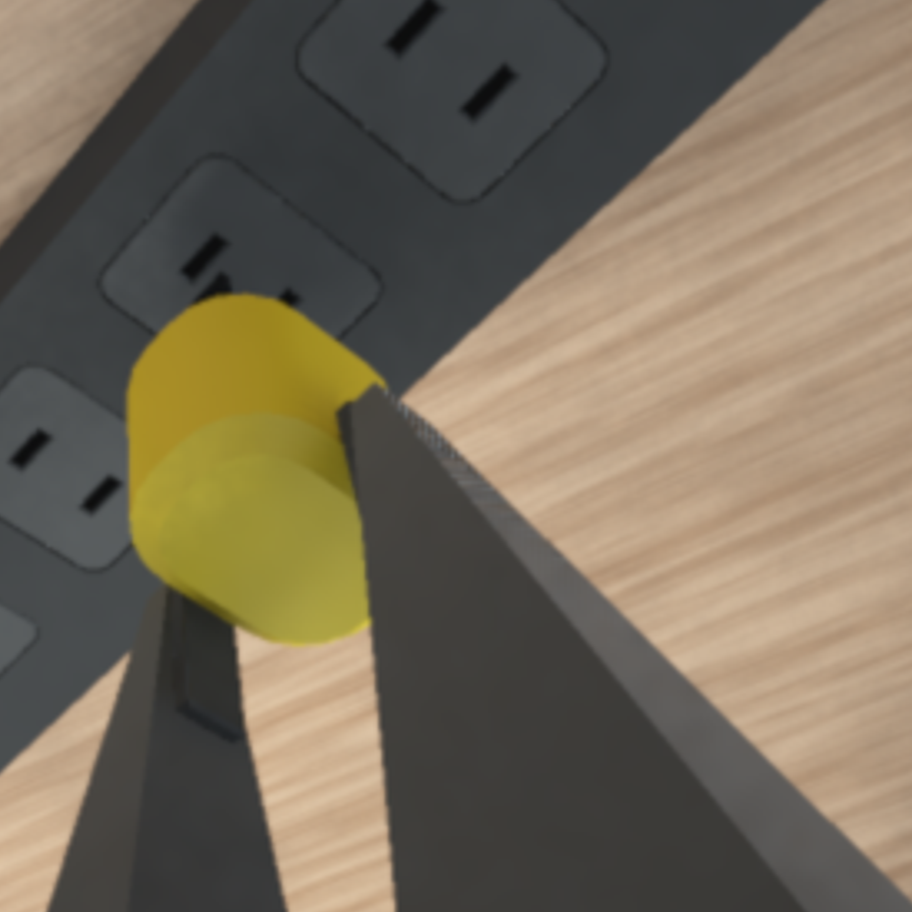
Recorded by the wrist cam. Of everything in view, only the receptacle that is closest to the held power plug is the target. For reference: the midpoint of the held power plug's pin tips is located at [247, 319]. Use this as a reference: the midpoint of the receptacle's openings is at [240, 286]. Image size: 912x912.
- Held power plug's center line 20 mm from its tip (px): [260, 403]
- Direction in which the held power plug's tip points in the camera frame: [0.00, -0.59, 0.81]
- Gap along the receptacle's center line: 9 mm
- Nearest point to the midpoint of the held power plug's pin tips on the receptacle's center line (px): [245, 319]
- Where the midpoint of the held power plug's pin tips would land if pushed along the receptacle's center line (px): [241, 286]
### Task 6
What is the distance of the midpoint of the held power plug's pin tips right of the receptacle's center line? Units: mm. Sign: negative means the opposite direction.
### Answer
0
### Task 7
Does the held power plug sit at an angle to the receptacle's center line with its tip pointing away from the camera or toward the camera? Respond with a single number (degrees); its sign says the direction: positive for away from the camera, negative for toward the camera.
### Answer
0
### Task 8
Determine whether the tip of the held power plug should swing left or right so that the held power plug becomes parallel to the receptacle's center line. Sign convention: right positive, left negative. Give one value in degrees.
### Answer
0
